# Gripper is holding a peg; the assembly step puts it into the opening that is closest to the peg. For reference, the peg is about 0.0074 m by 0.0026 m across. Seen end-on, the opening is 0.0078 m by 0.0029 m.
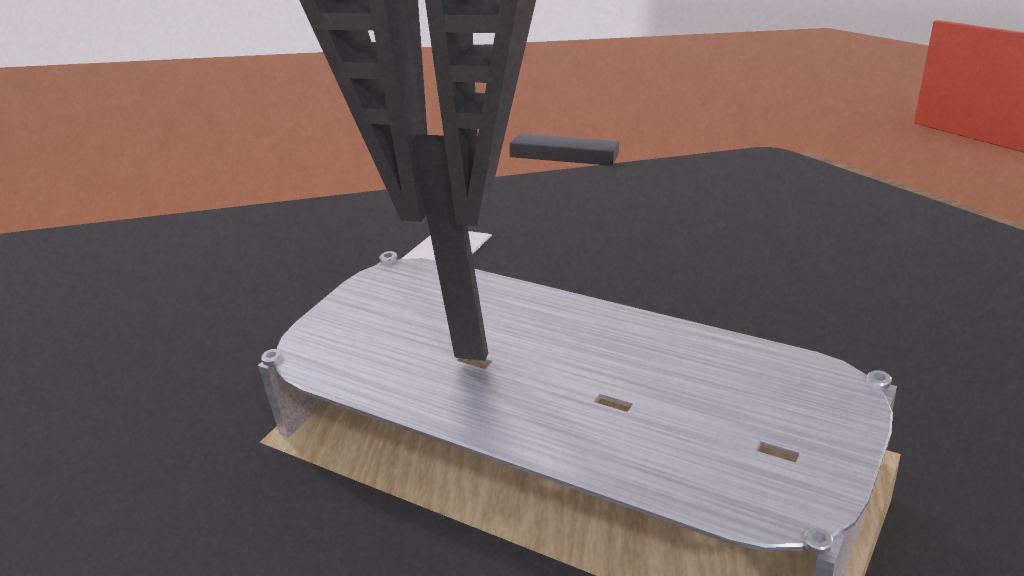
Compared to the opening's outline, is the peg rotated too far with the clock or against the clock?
against

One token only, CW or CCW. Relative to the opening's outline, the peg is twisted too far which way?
CCW

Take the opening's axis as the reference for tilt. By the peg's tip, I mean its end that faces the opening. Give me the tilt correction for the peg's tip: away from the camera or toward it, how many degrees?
Toward the camera, 5°

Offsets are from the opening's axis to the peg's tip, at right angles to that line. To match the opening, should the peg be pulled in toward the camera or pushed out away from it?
Pushed out

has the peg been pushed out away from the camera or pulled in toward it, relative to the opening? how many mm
pulled in toward the camera, 0.8 mm
